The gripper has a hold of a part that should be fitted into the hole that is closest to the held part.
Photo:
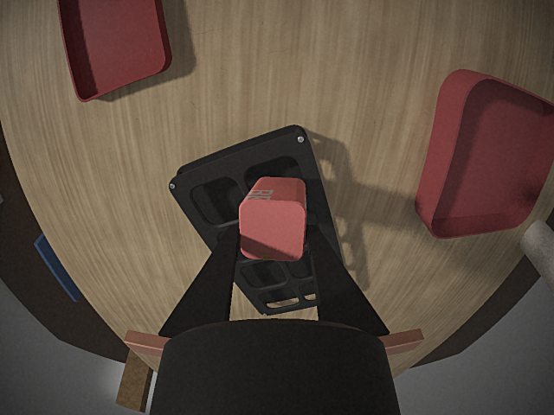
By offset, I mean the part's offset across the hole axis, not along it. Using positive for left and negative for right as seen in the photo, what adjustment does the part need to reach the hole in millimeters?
+1.9 mm
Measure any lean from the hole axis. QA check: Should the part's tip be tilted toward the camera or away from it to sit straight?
The tip should be tilted 16° toward the camera.
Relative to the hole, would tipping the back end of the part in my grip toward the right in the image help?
Yes
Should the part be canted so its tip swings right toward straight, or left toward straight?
Left
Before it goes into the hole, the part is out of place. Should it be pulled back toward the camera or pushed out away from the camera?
Pulled back
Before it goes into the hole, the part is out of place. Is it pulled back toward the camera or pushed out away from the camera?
Pushed out
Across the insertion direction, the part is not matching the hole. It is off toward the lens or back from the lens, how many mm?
Back from the lens, 4.7 mm.
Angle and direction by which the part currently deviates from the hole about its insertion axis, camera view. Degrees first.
20° clockwise
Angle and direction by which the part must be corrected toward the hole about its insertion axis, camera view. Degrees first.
20° counterclockwise
